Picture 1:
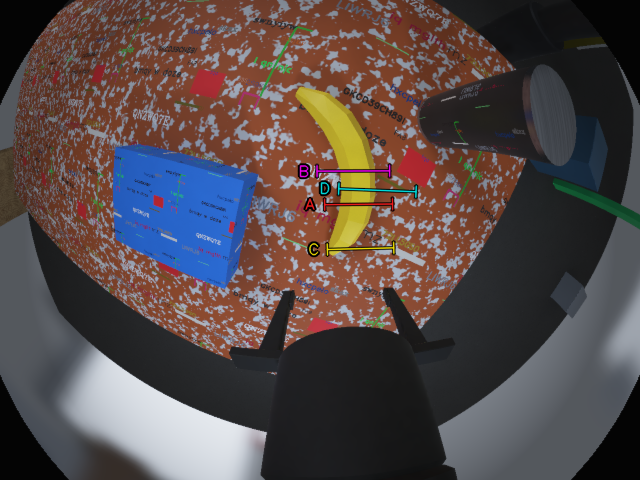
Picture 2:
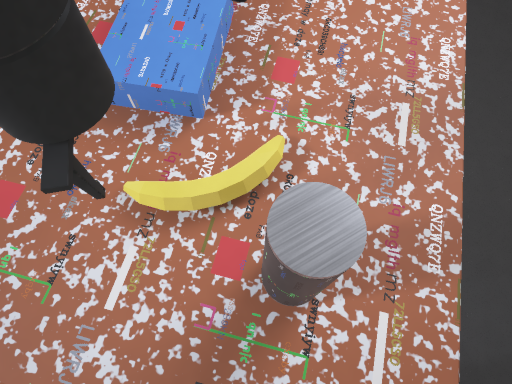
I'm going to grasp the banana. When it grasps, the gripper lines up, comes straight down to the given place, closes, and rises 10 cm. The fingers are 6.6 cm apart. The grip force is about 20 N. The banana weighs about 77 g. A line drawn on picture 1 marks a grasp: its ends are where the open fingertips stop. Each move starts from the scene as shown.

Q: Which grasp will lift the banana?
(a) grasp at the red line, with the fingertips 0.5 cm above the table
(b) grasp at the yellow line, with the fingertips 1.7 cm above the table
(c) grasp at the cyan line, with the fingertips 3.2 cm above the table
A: (a)
